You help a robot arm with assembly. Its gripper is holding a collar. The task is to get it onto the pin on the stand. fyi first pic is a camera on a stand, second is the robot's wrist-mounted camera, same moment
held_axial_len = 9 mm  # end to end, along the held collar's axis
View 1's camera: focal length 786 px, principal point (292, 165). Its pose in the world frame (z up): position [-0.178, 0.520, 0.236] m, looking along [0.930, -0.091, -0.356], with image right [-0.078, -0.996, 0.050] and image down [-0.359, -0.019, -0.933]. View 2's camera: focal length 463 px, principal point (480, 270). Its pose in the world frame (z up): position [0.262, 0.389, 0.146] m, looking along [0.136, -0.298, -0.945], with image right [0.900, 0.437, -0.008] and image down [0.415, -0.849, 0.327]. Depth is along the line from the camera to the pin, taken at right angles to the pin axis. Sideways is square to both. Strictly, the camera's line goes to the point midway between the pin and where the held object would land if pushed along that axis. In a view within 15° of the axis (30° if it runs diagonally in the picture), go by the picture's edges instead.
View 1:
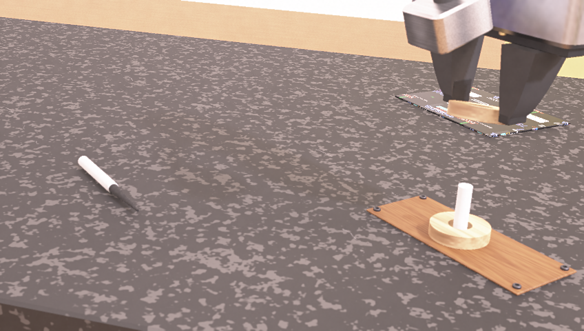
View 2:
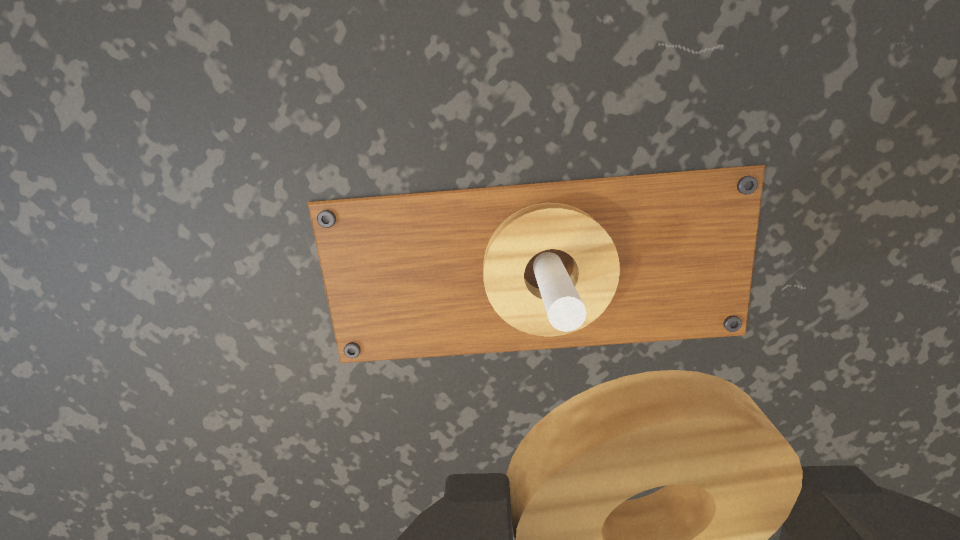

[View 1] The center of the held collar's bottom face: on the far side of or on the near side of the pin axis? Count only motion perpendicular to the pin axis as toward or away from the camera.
far side
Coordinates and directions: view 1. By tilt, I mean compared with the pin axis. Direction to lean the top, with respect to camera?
Toward the camera.
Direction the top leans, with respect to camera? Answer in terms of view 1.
Away from the camera.
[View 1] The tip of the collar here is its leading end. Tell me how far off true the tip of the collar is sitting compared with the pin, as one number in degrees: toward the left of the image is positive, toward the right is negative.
3°
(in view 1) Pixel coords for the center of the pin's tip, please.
(465, 185)
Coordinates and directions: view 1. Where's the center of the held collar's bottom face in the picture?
(478, 119)
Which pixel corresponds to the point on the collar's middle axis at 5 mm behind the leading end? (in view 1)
(479, 111)
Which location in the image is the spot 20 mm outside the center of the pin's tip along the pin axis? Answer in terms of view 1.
(469, 158)
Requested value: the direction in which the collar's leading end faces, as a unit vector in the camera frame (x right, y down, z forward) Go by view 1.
[-0.15, 0.97, 0.17]
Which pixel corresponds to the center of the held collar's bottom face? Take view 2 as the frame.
(634, 468)
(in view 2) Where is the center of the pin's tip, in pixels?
(567, 314)
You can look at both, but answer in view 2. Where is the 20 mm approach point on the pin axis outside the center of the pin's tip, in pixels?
(583, 354)
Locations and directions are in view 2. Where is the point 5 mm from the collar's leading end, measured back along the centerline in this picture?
(647, 496)
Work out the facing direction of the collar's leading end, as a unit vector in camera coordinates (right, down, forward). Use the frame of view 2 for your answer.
[-0.11, -0.49, 0.86]
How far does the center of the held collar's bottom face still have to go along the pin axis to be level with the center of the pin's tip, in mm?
45 mm
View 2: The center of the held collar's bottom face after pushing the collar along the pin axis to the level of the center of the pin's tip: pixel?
(579, 337)
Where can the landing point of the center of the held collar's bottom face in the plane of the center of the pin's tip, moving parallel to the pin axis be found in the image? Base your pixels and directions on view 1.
(469, 182)
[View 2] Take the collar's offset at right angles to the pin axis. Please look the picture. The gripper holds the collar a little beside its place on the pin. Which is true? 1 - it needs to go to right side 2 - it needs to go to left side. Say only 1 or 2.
2
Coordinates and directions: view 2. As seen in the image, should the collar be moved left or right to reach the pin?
Left
